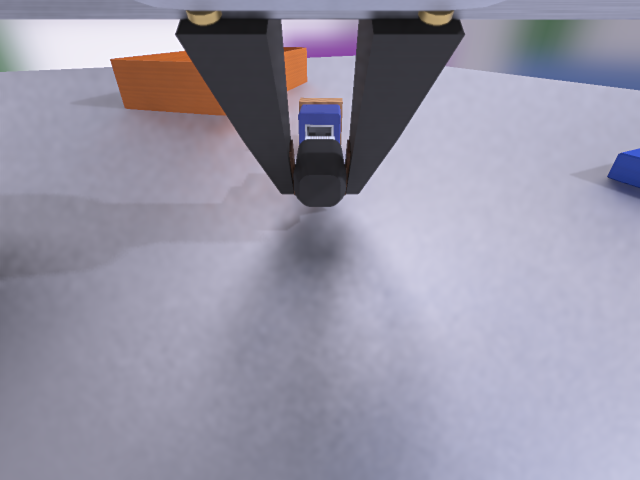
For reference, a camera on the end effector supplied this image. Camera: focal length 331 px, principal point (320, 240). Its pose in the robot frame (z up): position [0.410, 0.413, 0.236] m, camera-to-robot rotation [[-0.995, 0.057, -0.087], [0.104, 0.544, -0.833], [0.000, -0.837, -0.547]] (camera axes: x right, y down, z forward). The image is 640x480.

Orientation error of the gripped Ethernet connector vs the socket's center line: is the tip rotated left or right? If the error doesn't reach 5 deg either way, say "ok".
ok
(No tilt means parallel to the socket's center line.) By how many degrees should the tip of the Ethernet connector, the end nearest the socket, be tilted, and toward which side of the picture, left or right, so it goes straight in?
2° to the right
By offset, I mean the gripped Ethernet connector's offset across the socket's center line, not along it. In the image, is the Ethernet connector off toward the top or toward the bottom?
Top
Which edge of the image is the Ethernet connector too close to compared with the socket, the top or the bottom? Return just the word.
top
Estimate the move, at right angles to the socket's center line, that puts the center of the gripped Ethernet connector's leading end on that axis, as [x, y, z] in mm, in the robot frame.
[1.3, -0.2, -3.9]
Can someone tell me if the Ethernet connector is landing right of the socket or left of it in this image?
It's landing right of it.
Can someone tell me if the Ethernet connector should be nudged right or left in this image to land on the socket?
It should be nudged left.
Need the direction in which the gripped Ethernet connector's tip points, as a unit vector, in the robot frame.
[-0.10, -0.99, -0.01]
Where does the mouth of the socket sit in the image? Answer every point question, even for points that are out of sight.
(319, 134)
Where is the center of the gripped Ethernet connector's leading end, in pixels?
(320, 144)
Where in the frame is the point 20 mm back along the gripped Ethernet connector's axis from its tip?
(320, 161)
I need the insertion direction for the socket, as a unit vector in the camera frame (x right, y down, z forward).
[0.03, -0.55, 0.84]
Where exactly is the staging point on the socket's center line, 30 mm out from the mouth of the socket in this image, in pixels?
(316, 154)
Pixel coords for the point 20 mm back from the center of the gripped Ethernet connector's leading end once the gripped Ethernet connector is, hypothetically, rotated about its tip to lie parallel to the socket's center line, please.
(318, 161)
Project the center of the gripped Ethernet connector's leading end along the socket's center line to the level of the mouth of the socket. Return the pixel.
(322, 125)
